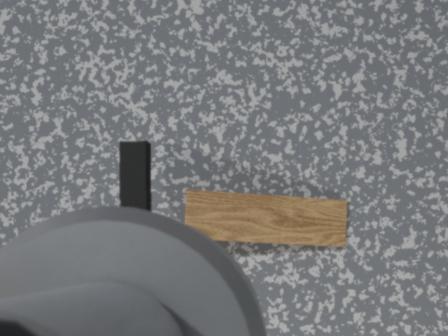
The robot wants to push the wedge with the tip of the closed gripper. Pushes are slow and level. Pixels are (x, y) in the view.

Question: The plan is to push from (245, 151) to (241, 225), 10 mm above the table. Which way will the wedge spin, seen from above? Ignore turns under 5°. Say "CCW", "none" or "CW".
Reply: CCW
